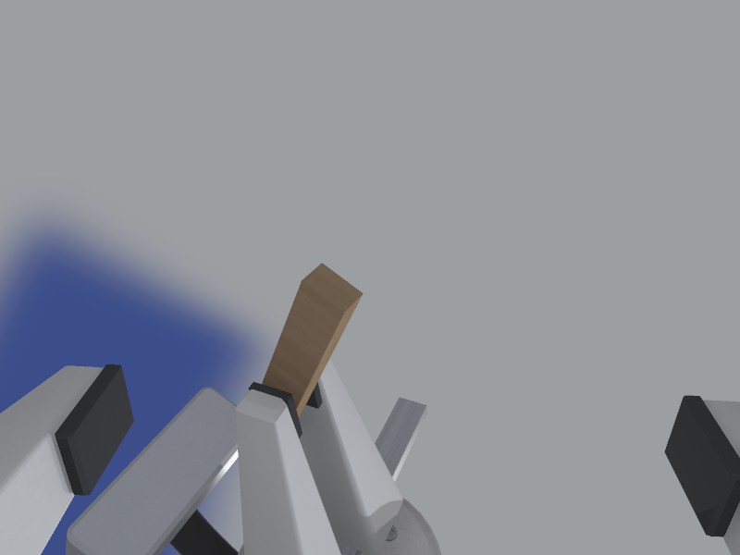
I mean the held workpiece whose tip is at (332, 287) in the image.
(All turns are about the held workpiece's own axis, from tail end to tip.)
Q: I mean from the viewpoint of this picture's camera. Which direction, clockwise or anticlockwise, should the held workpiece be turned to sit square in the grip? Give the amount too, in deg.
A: 7 degrees anticlockwise
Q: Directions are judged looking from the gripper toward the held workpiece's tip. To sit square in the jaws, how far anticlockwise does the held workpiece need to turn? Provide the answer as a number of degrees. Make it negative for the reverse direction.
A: -7
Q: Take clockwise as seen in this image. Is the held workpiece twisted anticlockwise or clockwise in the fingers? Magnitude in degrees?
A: 7 degrees clockwise
